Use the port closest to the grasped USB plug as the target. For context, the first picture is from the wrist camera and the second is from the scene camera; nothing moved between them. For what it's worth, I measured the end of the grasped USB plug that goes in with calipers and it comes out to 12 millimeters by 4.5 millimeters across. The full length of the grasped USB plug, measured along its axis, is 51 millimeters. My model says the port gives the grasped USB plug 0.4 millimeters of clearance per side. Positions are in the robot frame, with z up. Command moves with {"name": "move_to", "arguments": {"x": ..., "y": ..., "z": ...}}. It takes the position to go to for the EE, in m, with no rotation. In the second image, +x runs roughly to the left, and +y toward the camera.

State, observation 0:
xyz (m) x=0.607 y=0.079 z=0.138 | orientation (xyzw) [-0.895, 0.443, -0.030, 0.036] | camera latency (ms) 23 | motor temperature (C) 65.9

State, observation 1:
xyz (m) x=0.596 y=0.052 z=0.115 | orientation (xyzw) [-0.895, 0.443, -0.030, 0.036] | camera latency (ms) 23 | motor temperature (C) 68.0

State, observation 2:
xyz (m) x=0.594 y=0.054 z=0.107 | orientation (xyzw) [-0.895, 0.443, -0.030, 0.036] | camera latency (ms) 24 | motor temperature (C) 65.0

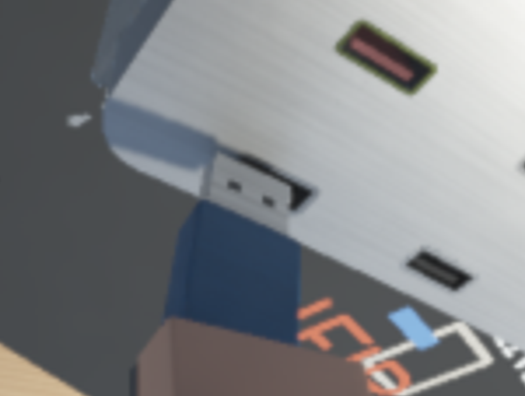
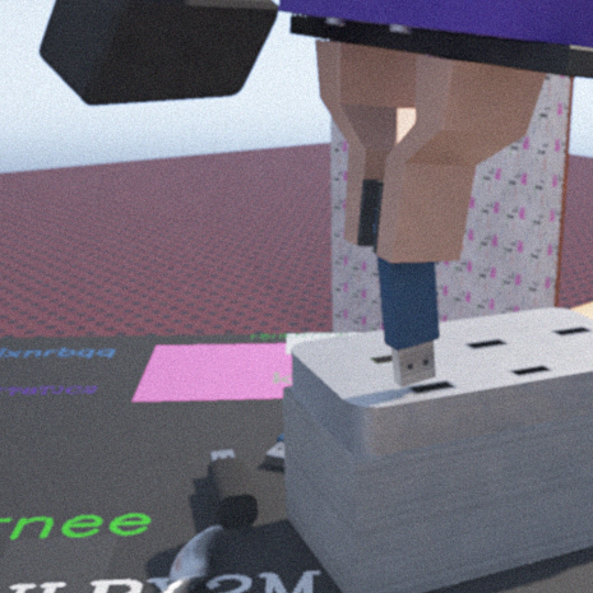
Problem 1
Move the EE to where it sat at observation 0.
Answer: {"name": "move_to", "arguments": {"x": 0.607, "y": 0.079, "z": 0.138}}
